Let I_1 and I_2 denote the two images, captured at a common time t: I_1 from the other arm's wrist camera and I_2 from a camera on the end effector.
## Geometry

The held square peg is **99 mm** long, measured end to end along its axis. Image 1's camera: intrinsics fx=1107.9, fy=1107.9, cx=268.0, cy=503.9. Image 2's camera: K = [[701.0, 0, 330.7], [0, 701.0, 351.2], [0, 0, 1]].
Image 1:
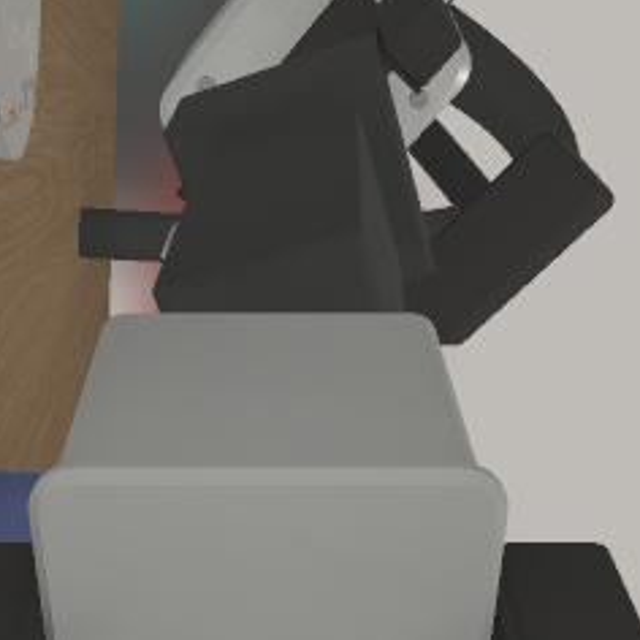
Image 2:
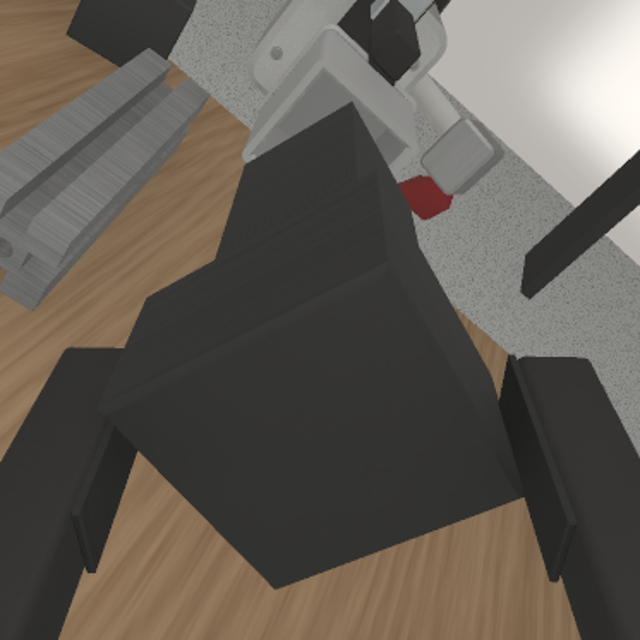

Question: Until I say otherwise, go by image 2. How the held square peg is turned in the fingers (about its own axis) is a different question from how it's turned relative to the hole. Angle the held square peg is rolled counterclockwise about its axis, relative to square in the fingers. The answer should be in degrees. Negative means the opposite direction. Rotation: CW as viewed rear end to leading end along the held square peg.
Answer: 31
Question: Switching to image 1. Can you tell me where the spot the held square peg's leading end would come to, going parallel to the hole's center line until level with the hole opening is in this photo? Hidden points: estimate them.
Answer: (291, 463)
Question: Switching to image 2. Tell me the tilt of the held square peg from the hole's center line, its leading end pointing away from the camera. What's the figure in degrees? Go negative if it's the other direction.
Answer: 2
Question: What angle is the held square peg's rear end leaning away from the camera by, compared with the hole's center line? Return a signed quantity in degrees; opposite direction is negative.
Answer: -2
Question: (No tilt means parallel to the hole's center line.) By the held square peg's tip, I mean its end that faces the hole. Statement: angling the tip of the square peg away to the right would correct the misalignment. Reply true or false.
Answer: true
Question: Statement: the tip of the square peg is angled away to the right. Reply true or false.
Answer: false
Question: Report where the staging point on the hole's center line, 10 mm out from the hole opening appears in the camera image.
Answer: (327, 165)
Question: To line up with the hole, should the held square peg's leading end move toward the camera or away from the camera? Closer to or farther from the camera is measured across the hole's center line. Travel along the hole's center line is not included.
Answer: away
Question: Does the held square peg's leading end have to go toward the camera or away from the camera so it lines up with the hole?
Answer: away
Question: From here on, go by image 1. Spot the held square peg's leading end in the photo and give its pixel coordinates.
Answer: (288, 362)
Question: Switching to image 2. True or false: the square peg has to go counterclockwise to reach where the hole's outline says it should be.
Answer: True.
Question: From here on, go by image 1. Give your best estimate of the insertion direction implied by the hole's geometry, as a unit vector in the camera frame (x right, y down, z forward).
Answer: [0.00, 0.54, -0.84]
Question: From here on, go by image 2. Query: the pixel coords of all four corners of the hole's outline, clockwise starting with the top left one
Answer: (324, 72), (406, 148), (334, 222), (253, 155)
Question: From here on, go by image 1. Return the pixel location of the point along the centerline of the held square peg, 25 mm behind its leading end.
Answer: (294, 293)
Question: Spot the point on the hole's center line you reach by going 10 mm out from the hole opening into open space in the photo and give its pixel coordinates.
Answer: (268, 419)
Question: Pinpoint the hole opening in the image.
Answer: (268, 459)
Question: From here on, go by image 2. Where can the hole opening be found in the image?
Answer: (329, 152)
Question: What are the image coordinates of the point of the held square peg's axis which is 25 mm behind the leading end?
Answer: (327, 225)
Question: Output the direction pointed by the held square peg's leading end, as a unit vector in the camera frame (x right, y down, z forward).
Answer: [0.01, -0.56, 0.83]
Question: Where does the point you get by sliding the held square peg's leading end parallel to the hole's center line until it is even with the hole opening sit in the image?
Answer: (334, 143)
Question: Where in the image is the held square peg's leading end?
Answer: (329, 184)
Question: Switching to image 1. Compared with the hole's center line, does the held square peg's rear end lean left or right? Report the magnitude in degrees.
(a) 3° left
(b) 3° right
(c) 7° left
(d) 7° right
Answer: b
